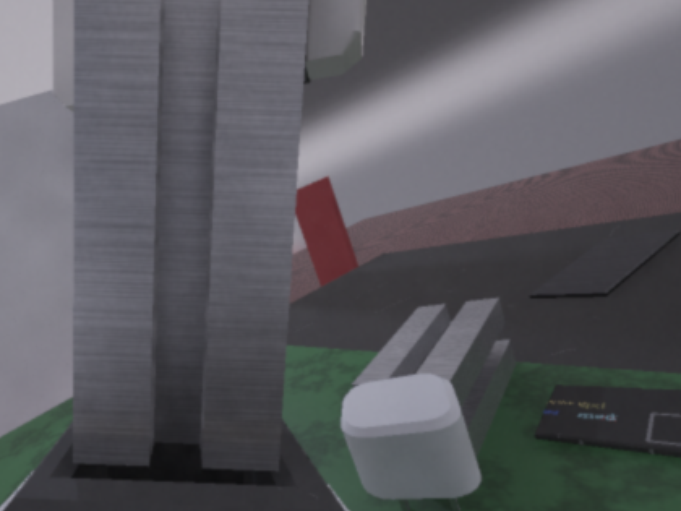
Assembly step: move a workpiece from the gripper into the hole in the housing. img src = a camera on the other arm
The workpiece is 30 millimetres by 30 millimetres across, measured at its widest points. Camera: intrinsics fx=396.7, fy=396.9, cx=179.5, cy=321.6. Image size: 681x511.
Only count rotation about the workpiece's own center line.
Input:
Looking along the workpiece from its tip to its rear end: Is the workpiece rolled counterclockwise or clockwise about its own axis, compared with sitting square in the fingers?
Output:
Clockwise
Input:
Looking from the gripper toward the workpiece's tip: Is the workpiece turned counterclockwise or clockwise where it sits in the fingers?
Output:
Counterclockwise
